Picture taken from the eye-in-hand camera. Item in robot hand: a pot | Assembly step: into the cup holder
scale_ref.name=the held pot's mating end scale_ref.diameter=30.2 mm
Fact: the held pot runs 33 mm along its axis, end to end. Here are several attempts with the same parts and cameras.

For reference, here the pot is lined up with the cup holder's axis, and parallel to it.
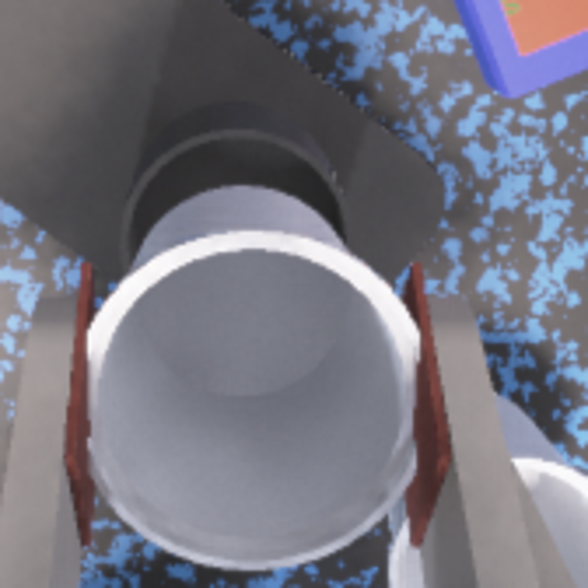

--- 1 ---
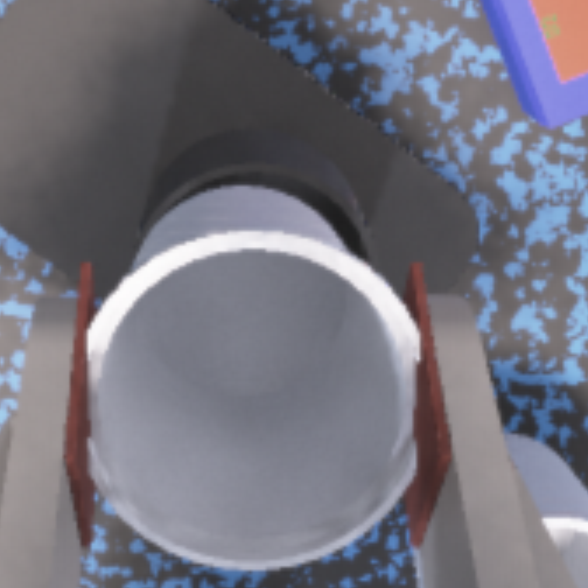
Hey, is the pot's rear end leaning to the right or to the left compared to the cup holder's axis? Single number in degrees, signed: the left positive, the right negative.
-1
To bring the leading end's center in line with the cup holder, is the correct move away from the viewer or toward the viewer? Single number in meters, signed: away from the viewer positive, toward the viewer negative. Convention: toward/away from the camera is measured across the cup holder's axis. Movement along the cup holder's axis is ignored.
+0.0025

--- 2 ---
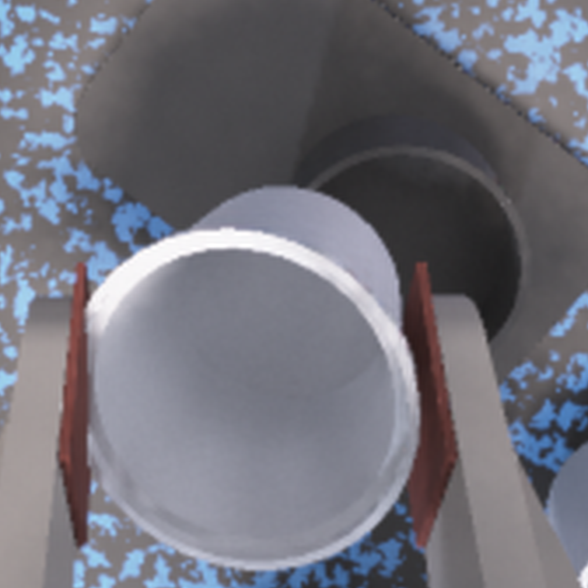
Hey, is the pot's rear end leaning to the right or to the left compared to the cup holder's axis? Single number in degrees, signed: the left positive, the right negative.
+7
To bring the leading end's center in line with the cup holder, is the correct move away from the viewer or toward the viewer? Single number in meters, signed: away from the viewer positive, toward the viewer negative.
+0.0012

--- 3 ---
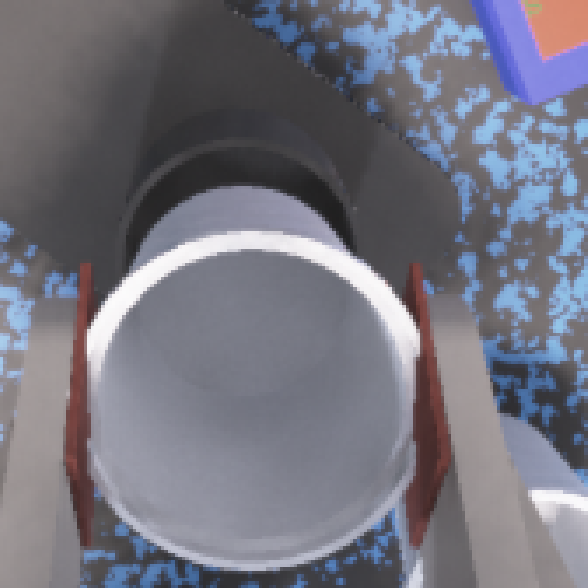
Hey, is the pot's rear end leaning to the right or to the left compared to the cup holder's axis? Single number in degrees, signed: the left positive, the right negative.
0
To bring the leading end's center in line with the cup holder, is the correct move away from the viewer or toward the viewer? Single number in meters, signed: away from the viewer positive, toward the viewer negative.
-0.0011

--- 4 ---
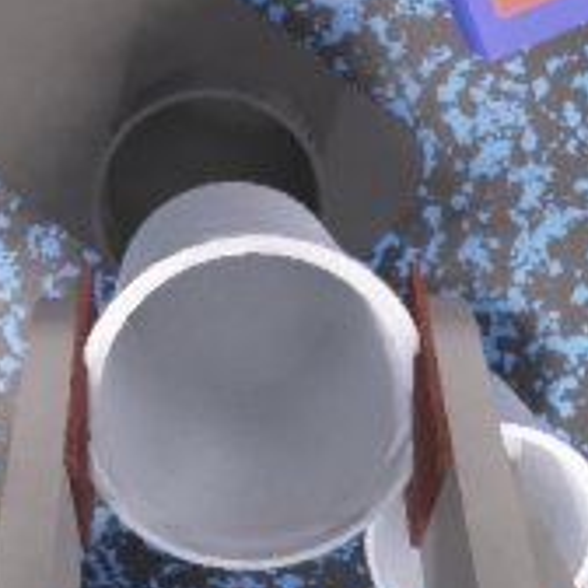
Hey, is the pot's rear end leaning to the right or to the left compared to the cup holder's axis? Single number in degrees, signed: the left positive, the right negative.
-3
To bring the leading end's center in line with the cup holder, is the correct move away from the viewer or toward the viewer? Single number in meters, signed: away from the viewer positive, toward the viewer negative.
-0.0061

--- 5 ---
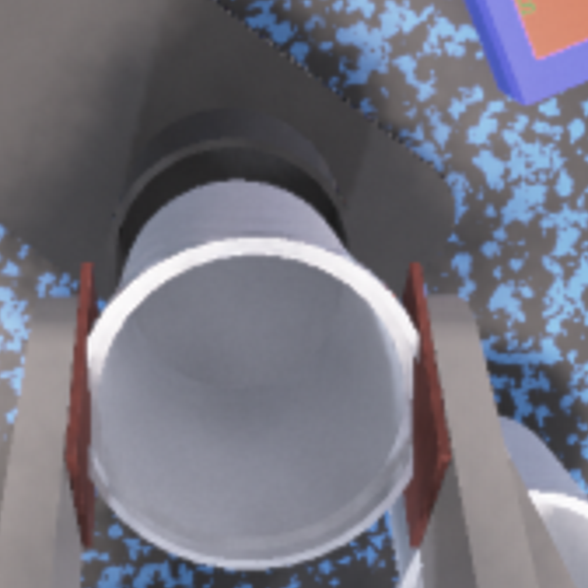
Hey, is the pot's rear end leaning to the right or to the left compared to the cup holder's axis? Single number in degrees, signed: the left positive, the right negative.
-1
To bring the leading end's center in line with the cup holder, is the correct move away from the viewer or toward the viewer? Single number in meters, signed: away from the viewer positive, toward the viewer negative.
-0.0004

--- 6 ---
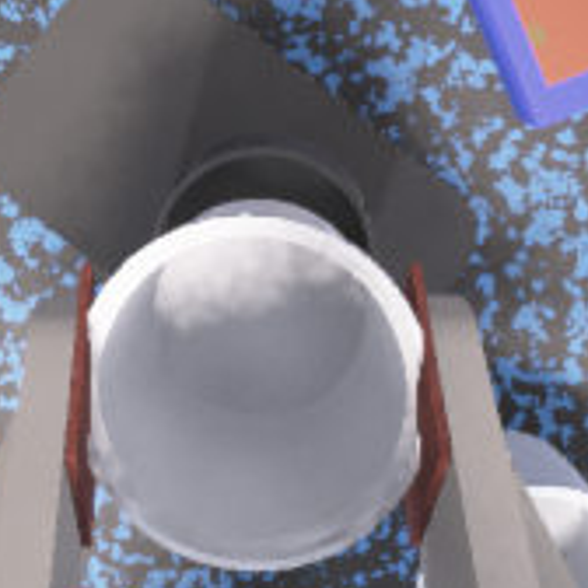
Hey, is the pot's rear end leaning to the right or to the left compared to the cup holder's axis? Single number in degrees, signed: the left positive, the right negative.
0
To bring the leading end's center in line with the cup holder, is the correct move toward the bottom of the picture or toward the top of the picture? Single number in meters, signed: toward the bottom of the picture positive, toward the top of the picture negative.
-0.0007

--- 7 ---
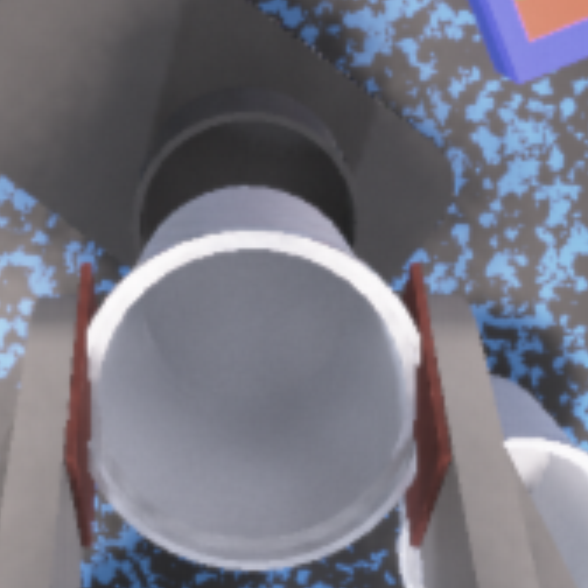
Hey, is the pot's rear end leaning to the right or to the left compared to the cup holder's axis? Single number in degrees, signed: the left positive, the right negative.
+1
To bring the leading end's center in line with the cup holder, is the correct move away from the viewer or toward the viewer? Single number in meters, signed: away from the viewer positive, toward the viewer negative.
-0.0022
